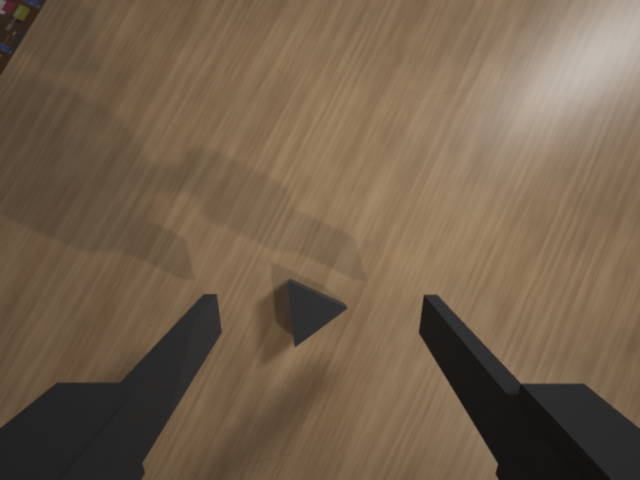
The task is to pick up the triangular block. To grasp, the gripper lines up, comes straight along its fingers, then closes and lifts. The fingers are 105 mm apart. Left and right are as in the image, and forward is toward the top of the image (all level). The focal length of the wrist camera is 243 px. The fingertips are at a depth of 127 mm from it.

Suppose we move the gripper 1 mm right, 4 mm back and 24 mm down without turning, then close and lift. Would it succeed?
Yes
